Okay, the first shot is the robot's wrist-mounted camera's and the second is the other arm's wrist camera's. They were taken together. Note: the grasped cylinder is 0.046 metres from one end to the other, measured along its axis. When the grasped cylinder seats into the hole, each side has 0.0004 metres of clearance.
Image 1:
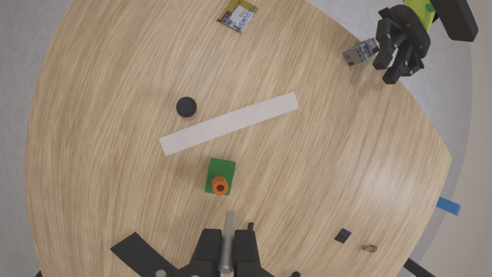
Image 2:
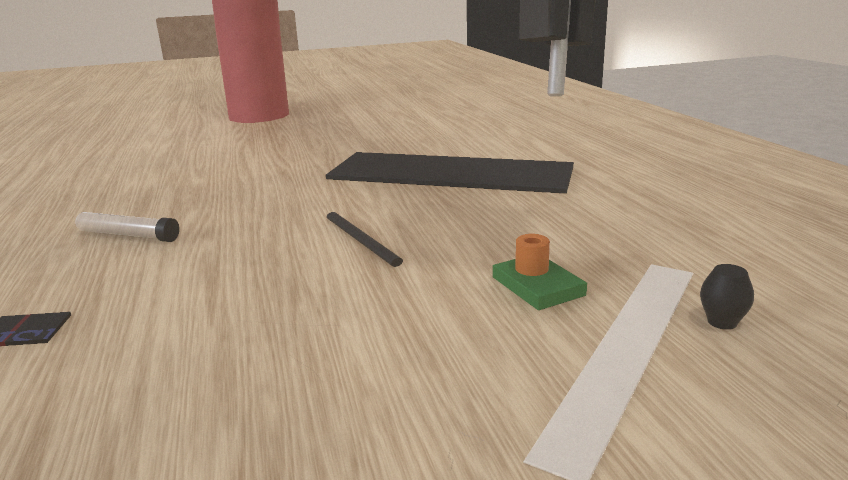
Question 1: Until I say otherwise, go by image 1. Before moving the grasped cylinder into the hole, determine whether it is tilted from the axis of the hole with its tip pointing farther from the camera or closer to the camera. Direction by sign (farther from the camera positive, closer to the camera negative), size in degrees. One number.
-5
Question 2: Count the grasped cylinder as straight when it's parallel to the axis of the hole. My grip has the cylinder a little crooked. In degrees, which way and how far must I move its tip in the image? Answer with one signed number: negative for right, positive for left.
13°
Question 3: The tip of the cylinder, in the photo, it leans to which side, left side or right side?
right
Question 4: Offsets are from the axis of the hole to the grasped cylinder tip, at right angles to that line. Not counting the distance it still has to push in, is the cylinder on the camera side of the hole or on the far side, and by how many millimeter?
On the camera side, 10.8 mm.
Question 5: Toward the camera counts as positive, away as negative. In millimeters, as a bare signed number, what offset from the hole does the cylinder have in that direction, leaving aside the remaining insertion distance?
10.8
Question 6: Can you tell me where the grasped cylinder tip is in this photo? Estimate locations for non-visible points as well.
(231, 213)
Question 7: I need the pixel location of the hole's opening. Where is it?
(220, 188)
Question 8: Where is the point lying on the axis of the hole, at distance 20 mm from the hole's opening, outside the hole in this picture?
(222, 196)
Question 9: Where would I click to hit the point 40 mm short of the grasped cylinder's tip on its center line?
(226, 261)
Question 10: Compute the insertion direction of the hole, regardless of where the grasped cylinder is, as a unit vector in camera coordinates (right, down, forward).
[-0.21, -0.14, 0.97]
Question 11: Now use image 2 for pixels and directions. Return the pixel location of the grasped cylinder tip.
(555, 96)
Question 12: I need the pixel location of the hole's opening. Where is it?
(532, 239)
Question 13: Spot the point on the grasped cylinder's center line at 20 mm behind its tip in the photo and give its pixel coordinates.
(558, 47)
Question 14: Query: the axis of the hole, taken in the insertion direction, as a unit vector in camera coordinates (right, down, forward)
[0.04, 0.92, 0.39]
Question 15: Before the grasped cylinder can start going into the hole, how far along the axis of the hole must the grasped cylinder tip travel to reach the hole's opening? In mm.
71.0 mm
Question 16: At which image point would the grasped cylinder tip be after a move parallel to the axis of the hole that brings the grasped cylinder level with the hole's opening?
(548, 247)
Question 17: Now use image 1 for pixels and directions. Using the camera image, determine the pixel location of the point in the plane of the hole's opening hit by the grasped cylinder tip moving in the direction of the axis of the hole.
(221, 177)
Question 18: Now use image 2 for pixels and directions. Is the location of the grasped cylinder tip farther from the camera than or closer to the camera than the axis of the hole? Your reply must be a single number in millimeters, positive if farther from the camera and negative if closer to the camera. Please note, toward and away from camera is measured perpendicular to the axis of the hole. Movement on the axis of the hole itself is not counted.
-8.4
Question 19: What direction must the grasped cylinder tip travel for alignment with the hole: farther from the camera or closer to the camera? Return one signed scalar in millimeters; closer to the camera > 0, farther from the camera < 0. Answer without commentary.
-8.4
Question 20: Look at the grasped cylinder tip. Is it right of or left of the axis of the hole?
right
